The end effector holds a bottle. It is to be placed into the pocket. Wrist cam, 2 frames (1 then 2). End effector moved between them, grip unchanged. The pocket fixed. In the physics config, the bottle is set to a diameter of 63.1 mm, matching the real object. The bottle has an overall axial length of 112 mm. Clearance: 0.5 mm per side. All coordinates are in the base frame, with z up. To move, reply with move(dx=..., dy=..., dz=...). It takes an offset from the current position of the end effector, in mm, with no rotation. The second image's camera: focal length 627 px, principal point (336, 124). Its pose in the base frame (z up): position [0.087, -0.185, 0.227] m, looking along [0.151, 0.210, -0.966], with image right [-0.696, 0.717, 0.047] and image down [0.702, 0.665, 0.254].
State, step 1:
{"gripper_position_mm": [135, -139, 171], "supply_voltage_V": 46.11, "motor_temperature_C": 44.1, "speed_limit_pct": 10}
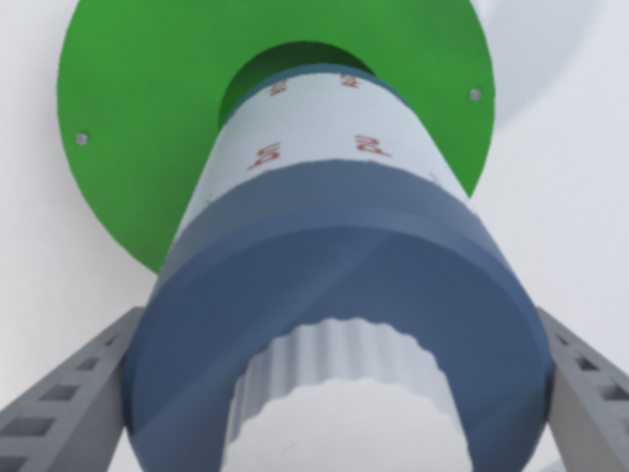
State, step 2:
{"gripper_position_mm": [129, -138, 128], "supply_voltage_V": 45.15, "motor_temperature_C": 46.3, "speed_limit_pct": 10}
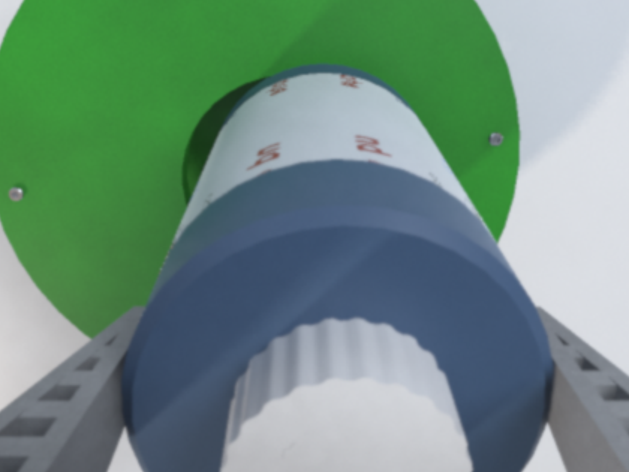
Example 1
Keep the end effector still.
move(dx=0, dy=0, dz=0)
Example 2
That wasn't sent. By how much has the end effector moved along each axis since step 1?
[-6, 1, -43]
